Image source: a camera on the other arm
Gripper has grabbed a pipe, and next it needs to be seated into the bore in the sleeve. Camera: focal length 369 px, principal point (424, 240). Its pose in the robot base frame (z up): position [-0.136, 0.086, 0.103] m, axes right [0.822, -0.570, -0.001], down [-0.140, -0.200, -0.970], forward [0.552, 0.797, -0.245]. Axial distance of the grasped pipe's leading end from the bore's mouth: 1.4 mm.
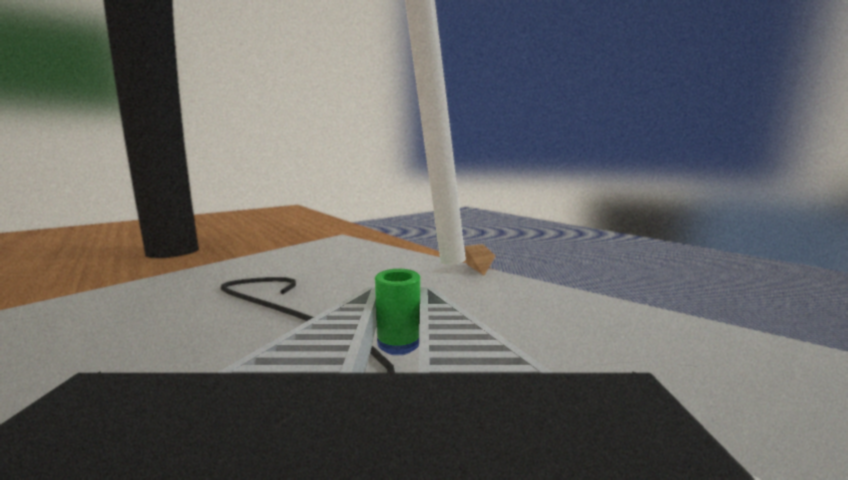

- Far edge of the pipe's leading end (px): (452, 257)
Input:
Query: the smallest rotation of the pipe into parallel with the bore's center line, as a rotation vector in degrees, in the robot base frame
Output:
[6, 5, 0]
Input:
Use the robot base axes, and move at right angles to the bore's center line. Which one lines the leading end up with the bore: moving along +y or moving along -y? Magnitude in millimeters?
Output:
1.5 mm +y
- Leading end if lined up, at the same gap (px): (397, 271)
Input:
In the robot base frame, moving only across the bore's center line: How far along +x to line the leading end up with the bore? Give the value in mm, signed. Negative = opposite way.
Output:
-20.3
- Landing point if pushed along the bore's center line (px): (452, 264)
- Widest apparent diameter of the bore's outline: 29 px
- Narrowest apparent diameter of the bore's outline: 10 px
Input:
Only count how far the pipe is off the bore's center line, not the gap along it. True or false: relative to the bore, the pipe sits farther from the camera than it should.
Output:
True
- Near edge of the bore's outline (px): (396, 281)
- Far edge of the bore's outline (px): (398, 270)
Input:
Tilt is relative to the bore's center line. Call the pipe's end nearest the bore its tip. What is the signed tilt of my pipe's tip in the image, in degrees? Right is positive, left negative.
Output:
8.0°
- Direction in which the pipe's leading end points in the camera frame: [0.14, 0.96, 0.23]
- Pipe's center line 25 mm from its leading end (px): (443, 184)
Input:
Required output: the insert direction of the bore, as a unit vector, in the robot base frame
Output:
[0.01, 0.02, -1.00]
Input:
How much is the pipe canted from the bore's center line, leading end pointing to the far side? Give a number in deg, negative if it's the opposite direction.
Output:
-1.9
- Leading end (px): (453, 260)
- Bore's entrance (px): (397, 275)
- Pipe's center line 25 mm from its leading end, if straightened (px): (454, 184)
